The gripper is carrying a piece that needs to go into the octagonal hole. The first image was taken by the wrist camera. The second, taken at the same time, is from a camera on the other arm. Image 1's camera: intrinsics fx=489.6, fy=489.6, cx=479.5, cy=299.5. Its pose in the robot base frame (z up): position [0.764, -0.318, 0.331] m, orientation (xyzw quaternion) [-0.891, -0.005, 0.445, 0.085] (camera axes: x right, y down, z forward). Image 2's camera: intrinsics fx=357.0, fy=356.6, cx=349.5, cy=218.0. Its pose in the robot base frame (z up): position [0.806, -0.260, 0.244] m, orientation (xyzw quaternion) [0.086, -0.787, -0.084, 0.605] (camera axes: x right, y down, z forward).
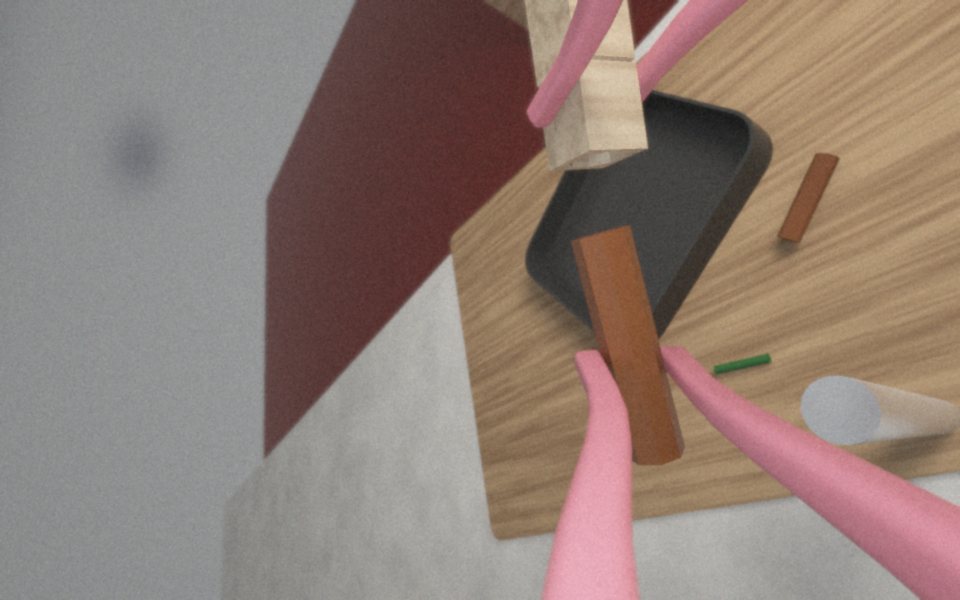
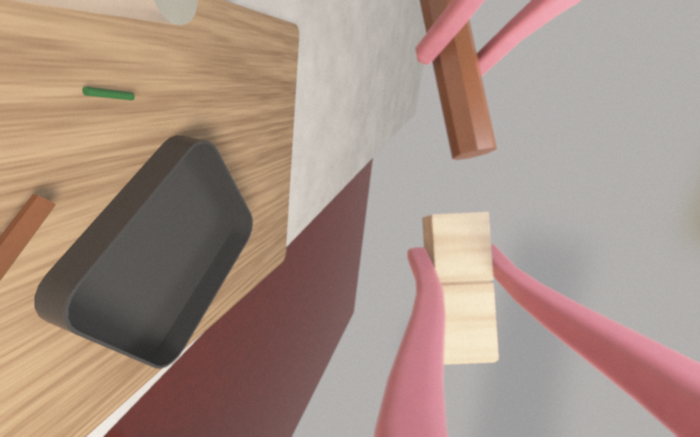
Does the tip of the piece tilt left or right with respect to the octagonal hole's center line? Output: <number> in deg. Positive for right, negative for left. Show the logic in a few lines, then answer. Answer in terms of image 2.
Tip at (474,154)
30 mm back along its center line: (454,58)
If it were straight, that would be at (468,56)
The difference has a component of 13.9 px left
At about 3.49 px/mm, that's 13.9 / 3.49 = 4.0 mm
Its back end leans asin(4.0 / 30) = 8° that way, so its tip points right
=> 8
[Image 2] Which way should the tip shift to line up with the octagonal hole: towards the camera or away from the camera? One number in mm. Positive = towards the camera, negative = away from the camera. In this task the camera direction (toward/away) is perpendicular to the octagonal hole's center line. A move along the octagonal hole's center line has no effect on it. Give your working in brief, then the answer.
Image 2: tip at (474,154), octagonal hole at (452,214)
Image 1: tip at (599,233), octagonal hole at (596,160)
Let g be the gap along the axis, d the offset away from image 2's camera, and s the offset to the right in image 2
s ≈ 7.4 mm
In image 2 it looks 17.9 mm out along the axis: 1.0 g - 0.04 d = 17.9
In image 1 it looks -1.6 mm across the axis (right is positive): -0.83 d - 0.56 s = -1.6
Solving: g = 17.8 mm, d = -3.1 mm
=> -3.1
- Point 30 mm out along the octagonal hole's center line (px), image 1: (614,284)
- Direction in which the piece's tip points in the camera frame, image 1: [-0.27, -0.96, -0.09]
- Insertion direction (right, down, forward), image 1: [-0.15, -0.99, -0.03]
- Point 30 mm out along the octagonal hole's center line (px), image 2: (447,120)
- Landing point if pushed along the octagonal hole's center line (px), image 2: (478,212)
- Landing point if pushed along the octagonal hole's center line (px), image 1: (588,154)
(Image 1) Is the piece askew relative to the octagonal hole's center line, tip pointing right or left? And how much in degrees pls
Left, 6°
